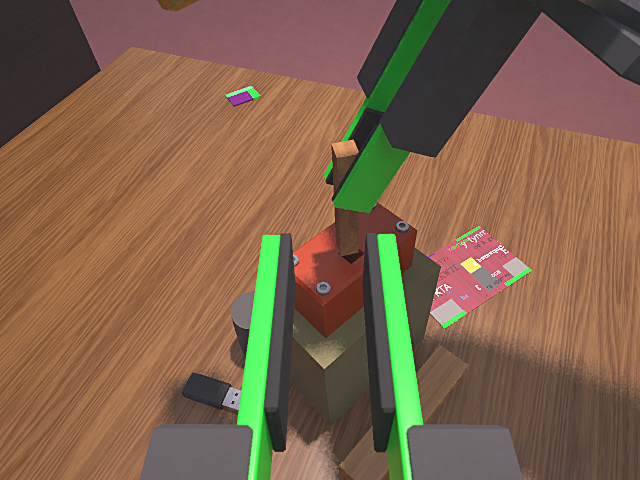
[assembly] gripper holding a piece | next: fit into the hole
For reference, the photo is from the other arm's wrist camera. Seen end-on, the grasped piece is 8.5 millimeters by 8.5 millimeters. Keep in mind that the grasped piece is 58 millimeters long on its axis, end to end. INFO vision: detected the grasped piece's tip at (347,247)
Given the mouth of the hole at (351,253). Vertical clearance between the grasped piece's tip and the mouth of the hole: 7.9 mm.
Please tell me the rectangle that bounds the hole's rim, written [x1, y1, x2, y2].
[338, 243, 364, 263]
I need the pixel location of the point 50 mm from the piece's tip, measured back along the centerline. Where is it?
(345,165)
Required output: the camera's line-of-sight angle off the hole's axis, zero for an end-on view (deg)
38.0°
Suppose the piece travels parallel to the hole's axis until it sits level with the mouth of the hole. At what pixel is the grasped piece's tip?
(347,257)
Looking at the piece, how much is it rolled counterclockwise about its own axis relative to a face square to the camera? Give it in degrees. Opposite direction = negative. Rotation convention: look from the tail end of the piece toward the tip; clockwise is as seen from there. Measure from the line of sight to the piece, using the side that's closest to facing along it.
+14.0
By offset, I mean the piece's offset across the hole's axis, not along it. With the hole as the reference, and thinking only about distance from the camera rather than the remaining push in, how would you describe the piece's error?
Closer to the camera than the target
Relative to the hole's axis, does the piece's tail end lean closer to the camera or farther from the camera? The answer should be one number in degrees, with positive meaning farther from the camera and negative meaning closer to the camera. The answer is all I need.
0.0
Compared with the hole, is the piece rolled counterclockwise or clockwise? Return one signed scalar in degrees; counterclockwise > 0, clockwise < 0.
-29.2
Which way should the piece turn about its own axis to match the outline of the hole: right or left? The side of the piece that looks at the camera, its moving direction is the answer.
Right
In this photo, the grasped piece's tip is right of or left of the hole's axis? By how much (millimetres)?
Left, 1.9 mm
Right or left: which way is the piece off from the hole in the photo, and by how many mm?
Left, 1.9 mm
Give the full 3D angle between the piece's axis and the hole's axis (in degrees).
0.0°
